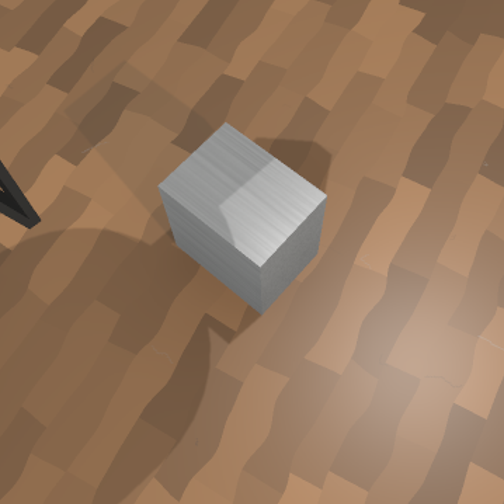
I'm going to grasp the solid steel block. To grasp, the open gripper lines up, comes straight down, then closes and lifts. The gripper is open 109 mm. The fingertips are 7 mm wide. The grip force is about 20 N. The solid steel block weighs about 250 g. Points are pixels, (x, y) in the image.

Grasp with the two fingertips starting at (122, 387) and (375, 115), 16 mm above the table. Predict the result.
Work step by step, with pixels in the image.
Way in: clear.
The fingers overlap it by 20 mm from their tips.
Width at the pads: 25 mm
Once gripped, the pads press on it head-on.
Weight: about 250 g
Center of mass: (244, 222), 6 mm horizontally from the middle of where it's gripped
The pads can hold that.
Answer: It's held firmly, and lifts cleanly.
